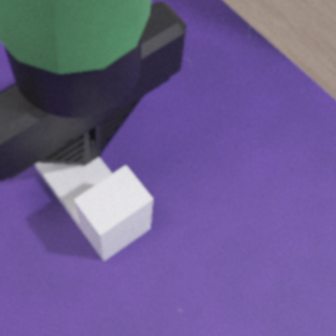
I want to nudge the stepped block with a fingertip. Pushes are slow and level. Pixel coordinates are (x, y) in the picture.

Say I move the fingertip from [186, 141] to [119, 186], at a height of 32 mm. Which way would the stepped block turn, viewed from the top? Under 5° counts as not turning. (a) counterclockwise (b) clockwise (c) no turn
c
